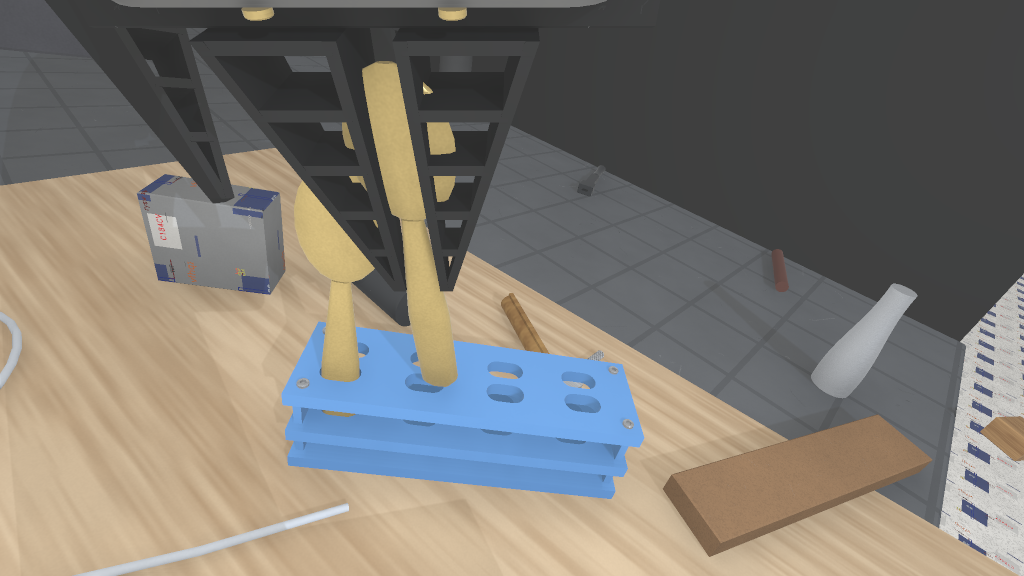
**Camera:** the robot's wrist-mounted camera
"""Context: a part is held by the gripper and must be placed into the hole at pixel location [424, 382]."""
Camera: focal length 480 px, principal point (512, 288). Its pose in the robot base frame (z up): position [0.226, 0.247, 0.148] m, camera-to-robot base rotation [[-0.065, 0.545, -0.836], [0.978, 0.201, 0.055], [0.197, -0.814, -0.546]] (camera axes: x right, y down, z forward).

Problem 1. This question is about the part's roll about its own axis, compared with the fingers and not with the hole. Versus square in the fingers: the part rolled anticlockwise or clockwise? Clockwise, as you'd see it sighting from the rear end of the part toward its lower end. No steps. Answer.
Clockwise
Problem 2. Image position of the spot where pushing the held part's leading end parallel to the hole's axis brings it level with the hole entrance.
(440, 383)
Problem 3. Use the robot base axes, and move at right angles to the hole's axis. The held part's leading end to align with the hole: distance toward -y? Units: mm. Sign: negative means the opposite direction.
5.9
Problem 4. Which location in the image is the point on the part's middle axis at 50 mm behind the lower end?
(424, 288)
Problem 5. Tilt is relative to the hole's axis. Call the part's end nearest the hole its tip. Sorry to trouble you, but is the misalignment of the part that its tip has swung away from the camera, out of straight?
Yes
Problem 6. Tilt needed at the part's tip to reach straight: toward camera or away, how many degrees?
Toward, 10°
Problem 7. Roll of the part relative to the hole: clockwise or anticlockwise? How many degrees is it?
Clockwise, 6°
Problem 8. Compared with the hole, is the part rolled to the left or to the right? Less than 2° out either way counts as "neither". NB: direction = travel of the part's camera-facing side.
Left
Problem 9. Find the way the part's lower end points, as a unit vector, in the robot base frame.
[-0.19, 0.18, -0.96]
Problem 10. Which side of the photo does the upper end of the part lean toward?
The left.
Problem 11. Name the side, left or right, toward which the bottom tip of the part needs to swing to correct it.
left
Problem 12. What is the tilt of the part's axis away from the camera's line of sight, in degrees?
36°
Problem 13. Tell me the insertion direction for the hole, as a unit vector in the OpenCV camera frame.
[-0.20, 0.81, 0.55]
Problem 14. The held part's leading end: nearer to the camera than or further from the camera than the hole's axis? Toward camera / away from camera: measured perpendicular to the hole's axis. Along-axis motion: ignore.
Further
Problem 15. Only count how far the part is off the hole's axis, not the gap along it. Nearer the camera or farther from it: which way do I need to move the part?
Nearer the camera.
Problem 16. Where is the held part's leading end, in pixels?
(441, 381)
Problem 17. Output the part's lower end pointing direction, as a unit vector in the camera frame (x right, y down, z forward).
[0.00, 0.72, 0.70]
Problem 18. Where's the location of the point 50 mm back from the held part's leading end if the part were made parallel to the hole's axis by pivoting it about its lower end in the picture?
(458, 273)
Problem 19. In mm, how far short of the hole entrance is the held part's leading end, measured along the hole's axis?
1.1 mm
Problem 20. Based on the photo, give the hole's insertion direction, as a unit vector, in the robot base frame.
[0.00, 0.00, -1.00]
